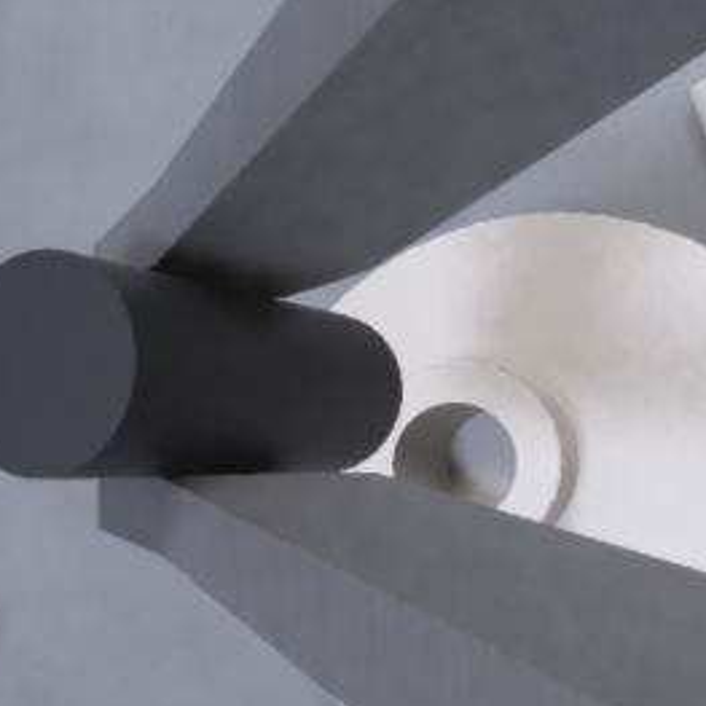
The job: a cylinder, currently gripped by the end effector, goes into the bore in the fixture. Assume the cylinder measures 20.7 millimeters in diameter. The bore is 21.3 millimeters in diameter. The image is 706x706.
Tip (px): (323, 393)
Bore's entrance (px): (452, 463)
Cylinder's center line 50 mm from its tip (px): (112, 372)
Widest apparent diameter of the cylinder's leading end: 161 px
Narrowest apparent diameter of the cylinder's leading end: 150 px
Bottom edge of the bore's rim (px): (448, 524)
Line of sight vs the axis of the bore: 17.8°
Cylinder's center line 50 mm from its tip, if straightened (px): (113, 371)
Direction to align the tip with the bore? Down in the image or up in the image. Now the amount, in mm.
Down, 9.4 mm
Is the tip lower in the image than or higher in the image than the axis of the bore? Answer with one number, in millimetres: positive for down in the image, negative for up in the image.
-9.4
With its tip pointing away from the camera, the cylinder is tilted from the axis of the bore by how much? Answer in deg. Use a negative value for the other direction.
-0.2
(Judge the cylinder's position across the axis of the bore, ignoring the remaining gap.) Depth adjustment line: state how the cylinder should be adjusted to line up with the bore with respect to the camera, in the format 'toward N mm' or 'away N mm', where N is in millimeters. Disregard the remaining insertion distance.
away 4.3 mm
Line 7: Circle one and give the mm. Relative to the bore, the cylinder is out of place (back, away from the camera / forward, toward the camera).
Forward, toward the camera, 4.3 mm
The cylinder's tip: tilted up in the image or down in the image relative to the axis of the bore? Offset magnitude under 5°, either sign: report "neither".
neither
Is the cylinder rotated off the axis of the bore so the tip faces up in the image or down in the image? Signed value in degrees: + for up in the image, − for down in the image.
+0.1
